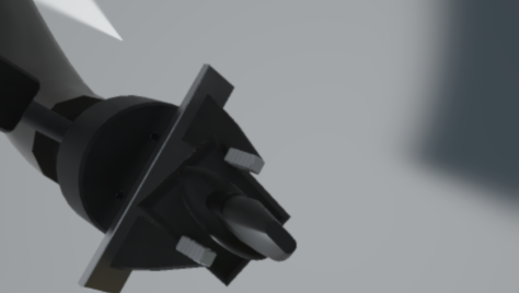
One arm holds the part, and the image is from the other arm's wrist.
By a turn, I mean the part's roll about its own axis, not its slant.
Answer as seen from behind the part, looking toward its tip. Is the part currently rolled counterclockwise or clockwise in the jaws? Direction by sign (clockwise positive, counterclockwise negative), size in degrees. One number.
-17
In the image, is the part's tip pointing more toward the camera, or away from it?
Toward
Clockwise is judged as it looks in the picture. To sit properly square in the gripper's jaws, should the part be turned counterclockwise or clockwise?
Counterclockwise
